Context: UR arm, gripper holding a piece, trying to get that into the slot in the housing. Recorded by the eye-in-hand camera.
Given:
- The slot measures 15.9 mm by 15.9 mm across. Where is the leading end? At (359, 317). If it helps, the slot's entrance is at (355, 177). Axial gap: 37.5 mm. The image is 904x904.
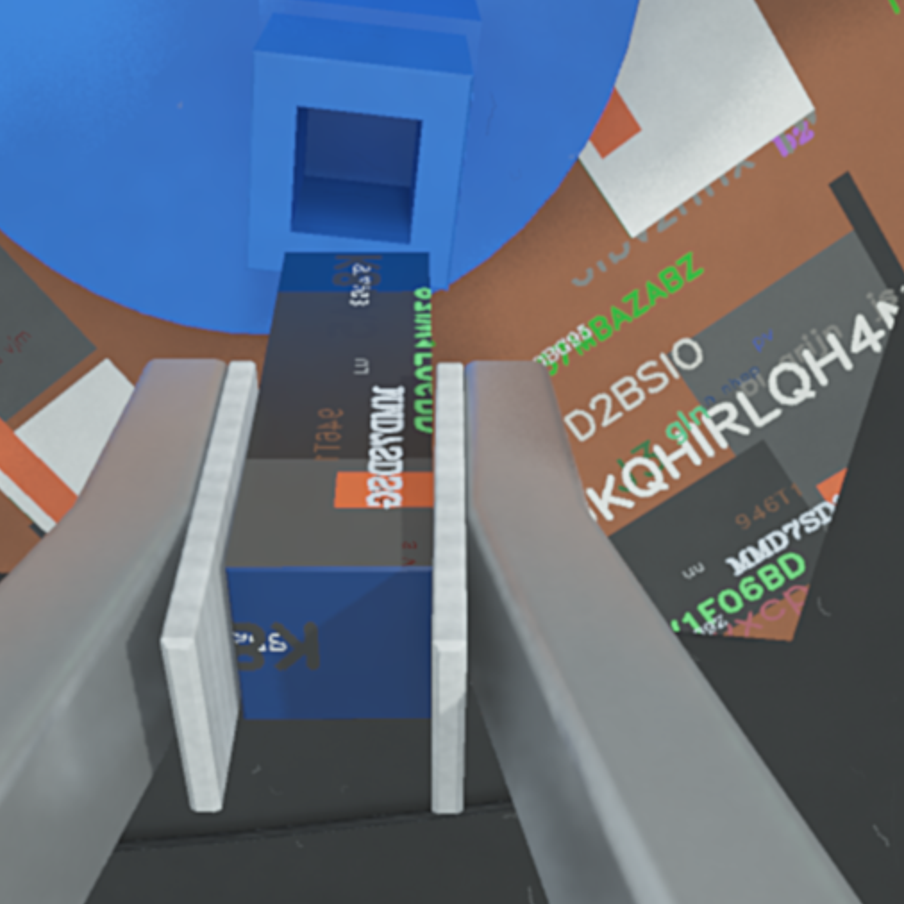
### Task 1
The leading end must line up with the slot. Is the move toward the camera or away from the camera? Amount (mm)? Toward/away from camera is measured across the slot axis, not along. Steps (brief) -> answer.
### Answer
Leading end at (359, 317), slot at (355, 177)
Gap along the axis ≈ 37.5 mm
Pushed straight in, it lands at (369, 215)
Its miss has a component of 35.9 px away from the camera
Scale that way ≈ 7.77 px/mm
Offset = 35.9 / 7.77 = 4.6 mm
Answer: 4.6 mm toward

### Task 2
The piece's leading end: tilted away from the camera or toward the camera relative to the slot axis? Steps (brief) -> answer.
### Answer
Leading end at (359, 317)
50 mm back along its center line: (337, 610)
If it were straight, that would be at (337, 554)
The difference has a component of 58.0 px away from the camera
At about 11.12 px/mm, that's 58.0 / 11.12 = 5.2 mm
Its rear end leans asin(5.2 / 50) = 6° that way, so its leading end points toward the camera
Answer: toward

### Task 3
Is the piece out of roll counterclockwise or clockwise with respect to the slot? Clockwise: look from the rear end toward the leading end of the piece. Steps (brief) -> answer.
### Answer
Across its leading end, its midline runs from (289, 317) to (429, 317)
Matched to the slot, that would run from (289, 310) to (429, 324)
So it's rolled about 6° counterclockwise
Answer: counterclockwise
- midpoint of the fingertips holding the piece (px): (350, 443)
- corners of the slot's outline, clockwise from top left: (296, 105), (423, 119), (410, 244), (290, 232)
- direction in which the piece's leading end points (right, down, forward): [0.00, -0.64, 0.77]
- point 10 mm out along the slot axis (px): (352, 198)
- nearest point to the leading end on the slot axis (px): (342, 272)
